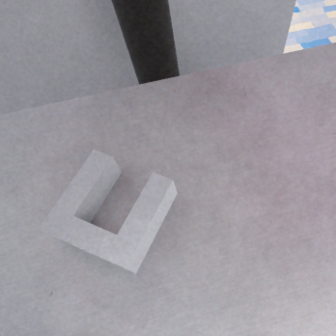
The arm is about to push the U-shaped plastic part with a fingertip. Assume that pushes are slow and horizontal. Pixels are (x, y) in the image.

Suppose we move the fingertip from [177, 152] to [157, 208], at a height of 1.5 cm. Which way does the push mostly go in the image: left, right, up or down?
down

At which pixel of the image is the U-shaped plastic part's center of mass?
[110, 215]

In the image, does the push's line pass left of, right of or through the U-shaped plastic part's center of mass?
Right of it

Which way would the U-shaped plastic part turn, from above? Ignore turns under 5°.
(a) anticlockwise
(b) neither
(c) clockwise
c
